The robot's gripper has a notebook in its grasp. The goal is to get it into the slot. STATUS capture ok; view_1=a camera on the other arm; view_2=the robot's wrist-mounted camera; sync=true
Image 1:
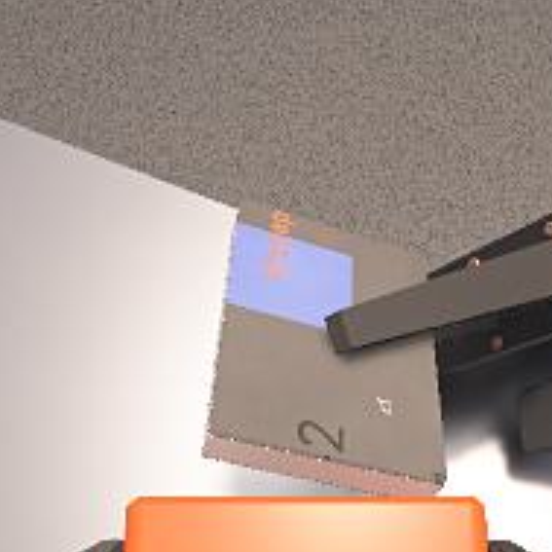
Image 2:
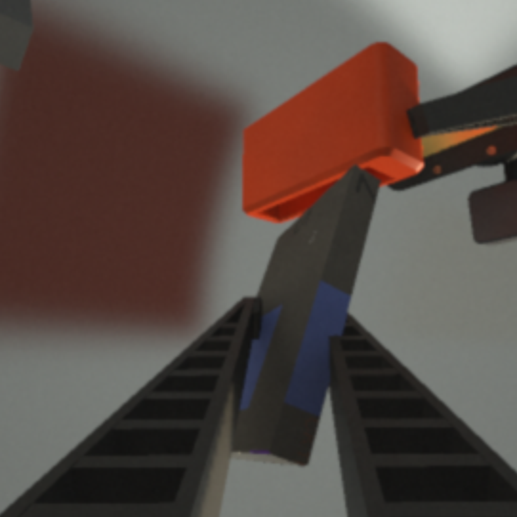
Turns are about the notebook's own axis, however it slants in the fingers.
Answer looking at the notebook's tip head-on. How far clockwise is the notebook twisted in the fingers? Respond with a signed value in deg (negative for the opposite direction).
-27.3
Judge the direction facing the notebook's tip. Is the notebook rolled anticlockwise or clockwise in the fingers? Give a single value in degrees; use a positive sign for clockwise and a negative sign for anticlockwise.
-27.3
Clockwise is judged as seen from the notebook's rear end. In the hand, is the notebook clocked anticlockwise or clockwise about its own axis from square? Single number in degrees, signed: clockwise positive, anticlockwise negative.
27.3
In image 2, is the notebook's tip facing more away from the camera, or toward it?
Away
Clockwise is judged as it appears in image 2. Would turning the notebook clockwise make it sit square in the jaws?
No
